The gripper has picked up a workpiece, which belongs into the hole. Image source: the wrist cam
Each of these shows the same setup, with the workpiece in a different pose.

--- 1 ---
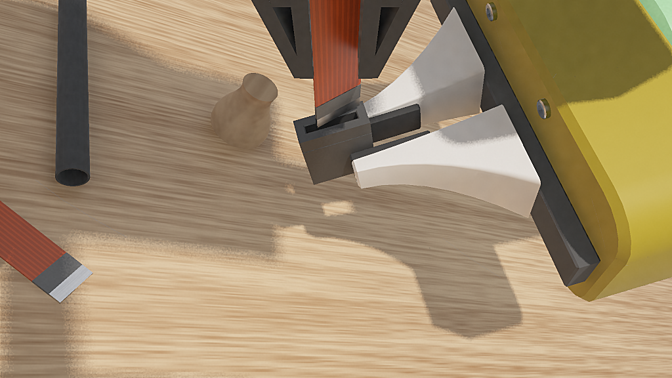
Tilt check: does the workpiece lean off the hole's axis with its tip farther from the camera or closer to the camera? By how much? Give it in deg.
6° farther
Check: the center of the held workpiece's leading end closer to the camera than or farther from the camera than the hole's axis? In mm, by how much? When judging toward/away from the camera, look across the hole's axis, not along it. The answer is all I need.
0 mm
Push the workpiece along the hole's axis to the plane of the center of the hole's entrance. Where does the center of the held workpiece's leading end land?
(338, 119)

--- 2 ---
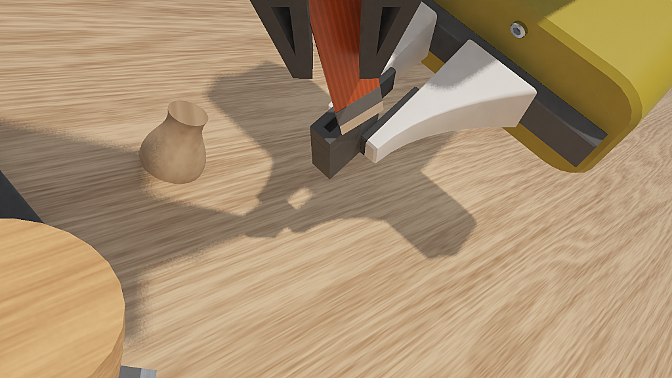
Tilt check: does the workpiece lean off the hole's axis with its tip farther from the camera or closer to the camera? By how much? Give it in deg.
5° closer
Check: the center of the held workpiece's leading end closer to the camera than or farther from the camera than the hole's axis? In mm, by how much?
4 mm closer
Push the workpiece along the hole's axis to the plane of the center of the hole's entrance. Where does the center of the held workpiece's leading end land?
(361, 125)

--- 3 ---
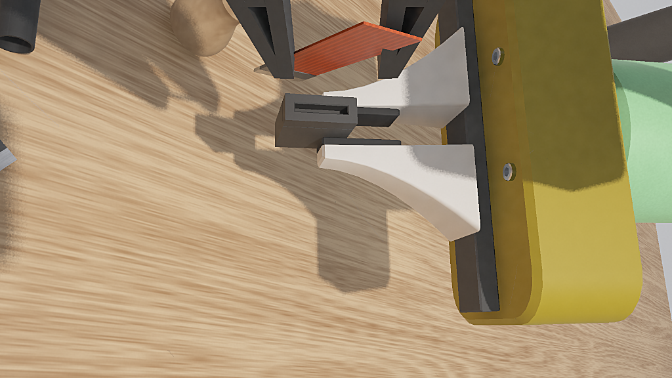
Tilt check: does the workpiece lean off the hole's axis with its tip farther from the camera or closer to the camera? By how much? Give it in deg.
7° farther
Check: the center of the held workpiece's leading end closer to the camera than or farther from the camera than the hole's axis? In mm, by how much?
3 mm farther
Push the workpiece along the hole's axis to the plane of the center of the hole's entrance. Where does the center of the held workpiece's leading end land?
(275, 79)
